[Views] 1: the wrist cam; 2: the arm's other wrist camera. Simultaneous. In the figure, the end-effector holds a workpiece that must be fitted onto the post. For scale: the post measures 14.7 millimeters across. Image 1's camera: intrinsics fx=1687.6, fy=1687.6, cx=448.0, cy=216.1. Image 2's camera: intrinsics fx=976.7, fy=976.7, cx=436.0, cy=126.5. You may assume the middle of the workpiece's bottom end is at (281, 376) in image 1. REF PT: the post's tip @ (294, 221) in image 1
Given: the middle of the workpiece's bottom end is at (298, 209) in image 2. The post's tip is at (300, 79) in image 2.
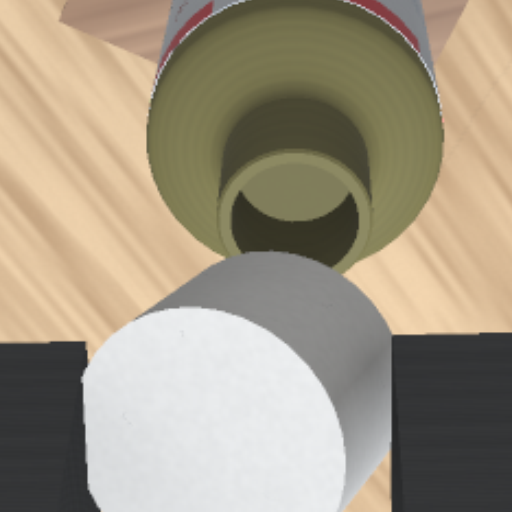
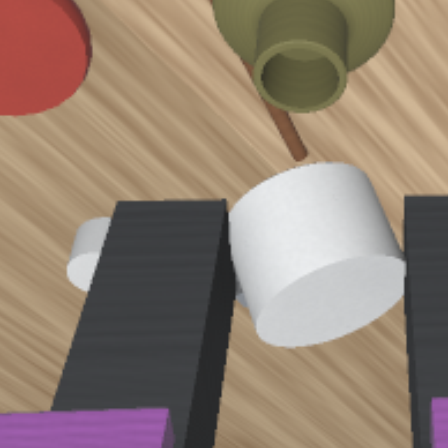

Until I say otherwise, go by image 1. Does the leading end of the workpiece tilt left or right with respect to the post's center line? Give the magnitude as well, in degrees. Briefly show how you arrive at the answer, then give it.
Leading end at (281, 376)
10 mm back along its center line: (232, 422)
If it were straight, that would be at (279, 447)
The difference has a component of 46.8 px left
At about 13.65 px/mm, that's 46.8 / 13.65 = 3.4 mm
Its tail end leans asin(3.4 / 10) = 20° that way, so its leading end points right
Final answer: Right, 20°
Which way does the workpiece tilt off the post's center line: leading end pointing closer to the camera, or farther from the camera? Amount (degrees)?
Farther, 10°
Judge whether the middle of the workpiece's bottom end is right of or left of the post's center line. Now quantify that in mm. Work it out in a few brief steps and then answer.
Leading end at (281, 376), post at (294, 221)
Gap along the axis ≈ 27.8 mm
Pushed straight on, it lands at (285, 221)
Its miss has a component of 9.7 px left
Scale that way ≈ 10.7 px/mm
Offset = 9.7 / 10.7 = 0.9 mm
Final answer: Left, 0.9 mm
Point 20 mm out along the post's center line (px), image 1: (293, 327)
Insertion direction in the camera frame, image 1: [-0.07, -0.44, 0.90]
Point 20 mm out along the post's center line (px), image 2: (294, 169)
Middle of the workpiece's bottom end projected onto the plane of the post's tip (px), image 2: (306, 79)
